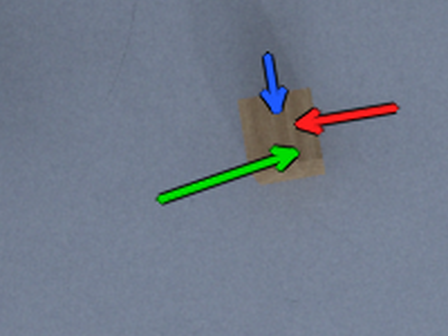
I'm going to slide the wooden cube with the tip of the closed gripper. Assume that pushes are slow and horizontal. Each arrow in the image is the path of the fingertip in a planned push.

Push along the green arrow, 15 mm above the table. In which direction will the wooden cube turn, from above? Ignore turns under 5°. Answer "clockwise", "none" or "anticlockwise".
anticlockwise
